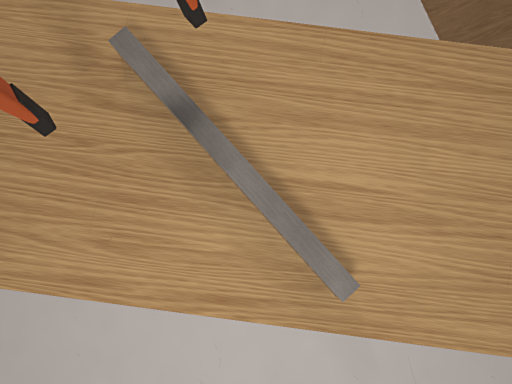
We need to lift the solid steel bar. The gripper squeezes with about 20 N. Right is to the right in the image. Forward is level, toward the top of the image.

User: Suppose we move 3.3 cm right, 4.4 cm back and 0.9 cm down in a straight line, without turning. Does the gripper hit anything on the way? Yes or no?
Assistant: No
